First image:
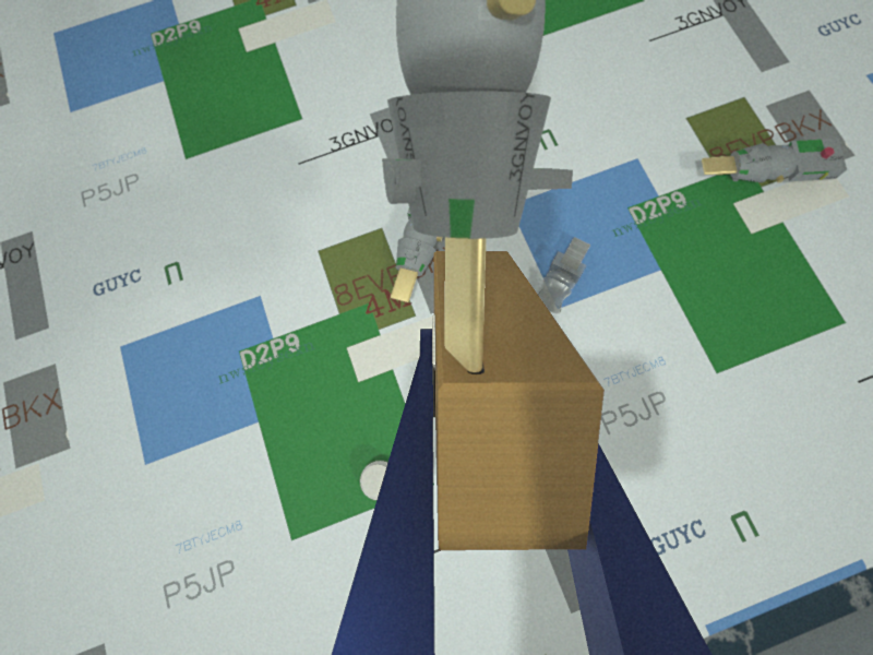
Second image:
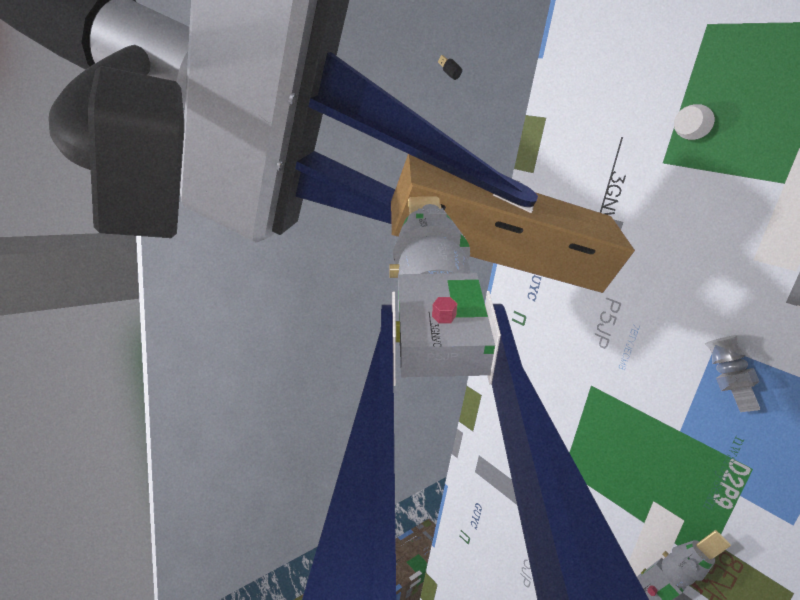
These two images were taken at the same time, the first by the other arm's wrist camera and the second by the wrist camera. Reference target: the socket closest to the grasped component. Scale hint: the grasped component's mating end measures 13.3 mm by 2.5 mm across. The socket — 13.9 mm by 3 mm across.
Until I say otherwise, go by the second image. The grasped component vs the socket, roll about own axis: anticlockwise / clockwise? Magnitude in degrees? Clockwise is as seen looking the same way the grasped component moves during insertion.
Anticlockwise, 18°
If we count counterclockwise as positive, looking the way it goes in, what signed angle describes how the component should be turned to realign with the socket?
-18°
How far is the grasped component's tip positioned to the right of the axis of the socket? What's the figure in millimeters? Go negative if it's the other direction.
-2.6
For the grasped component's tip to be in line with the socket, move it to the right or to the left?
Right
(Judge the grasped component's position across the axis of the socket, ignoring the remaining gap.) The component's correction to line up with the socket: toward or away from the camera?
Away
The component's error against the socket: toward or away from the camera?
Toward
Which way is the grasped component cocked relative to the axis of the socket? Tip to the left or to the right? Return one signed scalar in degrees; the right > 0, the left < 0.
-1
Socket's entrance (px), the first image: (473, 358)
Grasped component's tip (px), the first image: (462, 358)
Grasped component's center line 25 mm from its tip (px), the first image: (465, 210)
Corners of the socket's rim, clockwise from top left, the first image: (462, 345), (478, 345), (485, 374), (467, 374)
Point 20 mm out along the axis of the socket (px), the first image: (476, 248)
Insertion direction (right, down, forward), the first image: [0.00, 0.94, 0.33]
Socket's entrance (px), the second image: (430, 204)
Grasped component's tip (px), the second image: (423, 199)
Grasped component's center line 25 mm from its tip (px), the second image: (428, 230)
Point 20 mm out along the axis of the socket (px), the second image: (433, 228)
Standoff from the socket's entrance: 1.8 mm
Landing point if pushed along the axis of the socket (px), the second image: (423, 197)
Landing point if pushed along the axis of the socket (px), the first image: (462, 367)
